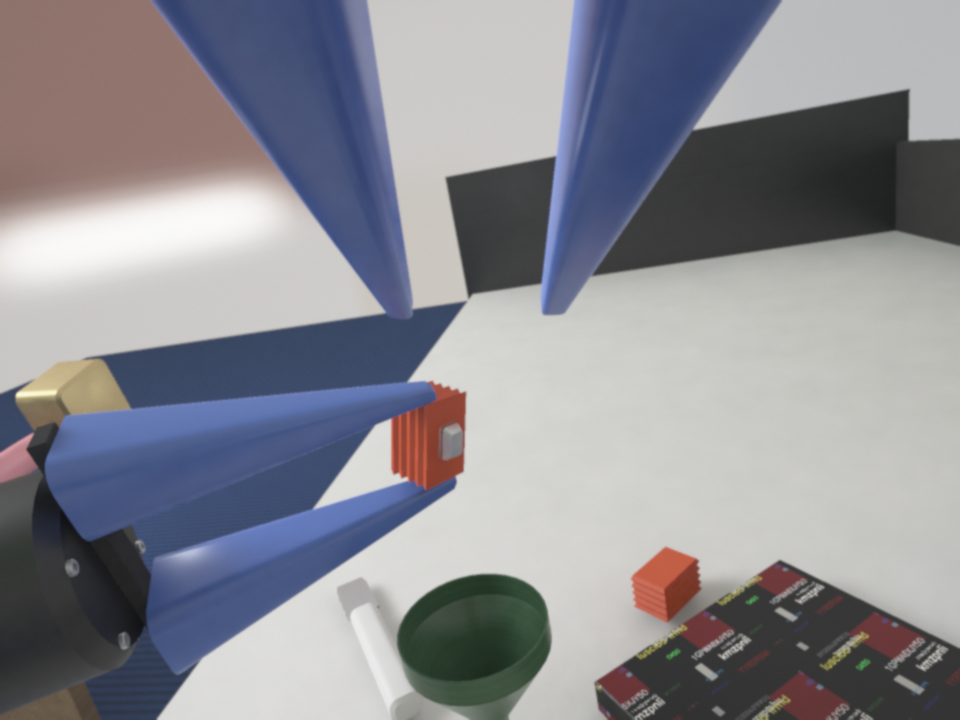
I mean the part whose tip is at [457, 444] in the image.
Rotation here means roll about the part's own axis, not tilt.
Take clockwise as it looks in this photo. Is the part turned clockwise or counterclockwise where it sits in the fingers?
Clockwise
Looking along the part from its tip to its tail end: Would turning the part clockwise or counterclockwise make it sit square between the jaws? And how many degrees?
18° counterclockwise
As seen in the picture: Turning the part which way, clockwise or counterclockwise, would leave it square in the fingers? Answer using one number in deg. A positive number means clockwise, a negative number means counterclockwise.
-18
